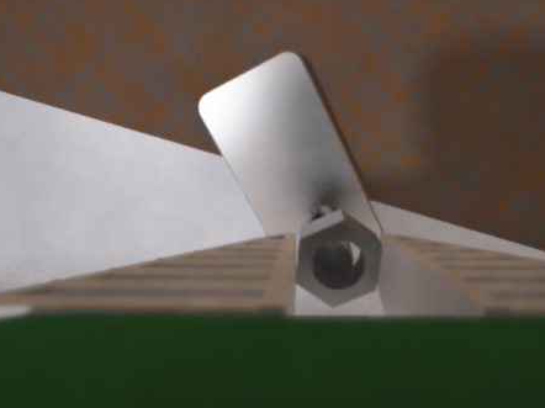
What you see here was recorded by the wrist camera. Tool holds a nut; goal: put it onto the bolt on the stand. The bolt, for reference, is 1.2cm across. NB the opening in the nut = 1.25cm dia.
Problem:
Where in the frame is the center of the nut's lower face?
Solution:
[335, 250]
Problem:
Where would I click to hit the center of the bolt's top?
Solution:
[331, 262]
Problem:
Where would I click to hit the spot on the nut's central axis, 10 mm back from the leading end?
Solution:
[338, 265]
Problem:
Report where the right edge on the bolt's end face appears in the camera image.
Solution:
[353, 259]
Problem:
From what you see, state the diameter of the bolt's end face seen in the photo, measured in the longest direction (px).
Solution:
44 px
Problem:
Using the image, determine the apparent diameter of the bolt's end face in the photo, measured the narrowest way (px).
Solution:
40 px
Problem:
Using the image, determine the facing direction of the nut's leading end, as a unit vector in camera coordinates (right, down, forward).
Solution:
[0.01, -0.30, 0.95]
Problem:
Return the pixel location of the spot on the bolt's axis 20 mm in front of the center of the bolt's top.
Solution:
[337, 296]
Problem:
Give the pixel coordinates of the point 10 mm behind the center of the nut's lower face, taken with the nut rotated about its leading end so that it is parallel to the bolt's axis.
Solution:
[338, 265]
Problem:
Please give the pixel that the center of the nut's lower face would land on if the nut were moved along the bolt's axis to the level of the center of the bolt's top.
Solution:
[334, 247]
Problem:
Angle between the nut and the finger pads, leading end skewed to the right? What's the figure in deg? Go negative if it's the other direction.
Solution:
0
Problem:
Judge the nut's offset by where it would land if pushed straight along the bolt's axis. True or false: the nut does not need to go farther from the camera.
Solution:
False
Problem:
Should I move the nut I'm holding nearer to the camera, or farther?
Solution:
I should move it farther.
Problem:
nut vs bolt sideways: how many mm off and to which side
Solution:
1.5 mm, right
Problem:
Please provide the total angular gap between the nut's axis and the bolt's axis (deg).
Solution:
0°
